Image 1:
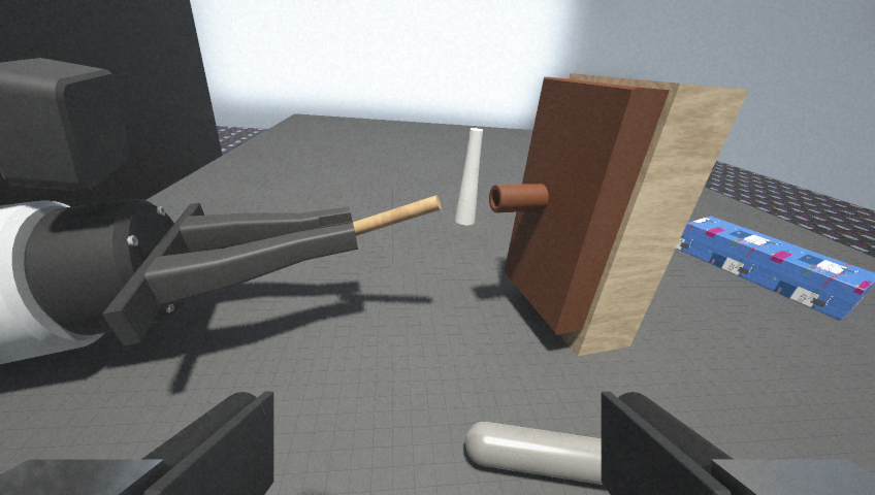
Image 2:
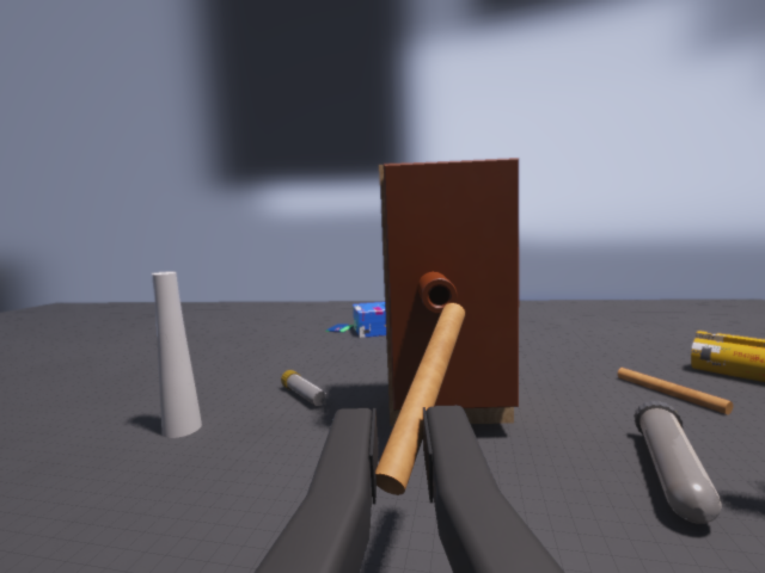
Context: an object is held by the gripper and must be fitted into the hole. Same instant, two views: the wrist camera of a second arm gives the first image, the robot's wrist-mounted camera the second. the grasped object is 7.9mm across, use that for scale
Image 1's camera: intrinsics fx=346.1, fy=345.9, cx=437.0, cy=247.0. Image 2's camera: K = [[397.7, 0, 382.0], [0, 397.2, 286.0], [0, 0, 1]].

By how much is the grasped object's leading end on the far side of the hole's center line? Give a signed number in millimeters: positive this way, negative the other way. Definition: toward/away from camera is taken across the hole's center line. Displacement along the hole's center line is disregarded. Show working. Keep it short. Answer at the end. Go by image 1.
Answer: Tip at (438,202), hole at (494,198)
Gap along the axis ≈ 33.5 mm
Pushed straight in, it lands at (495,200)
Its miss has a component of 1.0 px closer to the camera
Scale that way ≈ 0.82 px/mm
Offset = 1.0 / 0.82 = 1.2 mm
Answer: -1.2
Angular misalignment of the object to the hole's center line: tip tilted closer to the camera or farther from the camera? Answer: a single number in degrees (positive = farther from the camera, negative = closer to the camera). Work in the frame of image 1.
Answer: -30
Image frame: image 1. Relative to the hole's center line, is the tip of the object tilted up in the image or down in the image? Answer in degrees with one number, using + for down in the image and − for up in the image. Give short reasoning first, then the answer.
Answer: Tip at (438,202)
30 mm back along its center line: (387,218)
If it were straight, that would be at (382,204)
The difference has a component of 15.1 px down in the image
At about 1.9 px/mm, that's 15.1 / 1.9 = 7.9 mm
Its back end leans asin(7.9 / 30) = 15° that way, so its tip points up in the image
Answer: -15
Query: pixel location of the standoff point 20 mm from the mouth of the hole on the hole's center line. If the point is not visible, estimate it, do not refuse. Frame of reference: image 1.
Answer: (461,199)
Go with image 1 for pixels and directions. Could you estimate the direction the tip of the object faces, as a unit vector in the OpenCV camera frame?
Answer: [0.93, -0.26, -0.25]
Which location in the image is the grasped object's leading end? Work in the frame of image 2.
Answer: (453,312)
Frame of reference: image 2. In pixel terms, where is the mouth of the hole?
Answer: (439,296)
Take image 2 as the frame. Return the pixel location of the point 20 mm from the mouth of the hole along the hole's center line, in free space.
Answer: (445,304)
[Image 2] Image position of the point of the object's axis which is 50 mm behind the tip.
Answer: (411,425)
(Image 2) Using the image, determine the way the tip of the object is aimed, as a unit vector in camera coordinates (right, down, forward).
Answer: [0.36, -0.55, 0.76]
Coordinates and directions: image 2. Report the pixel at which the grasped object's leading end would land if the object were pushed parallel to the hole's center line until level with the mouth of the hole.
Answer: (442,297)
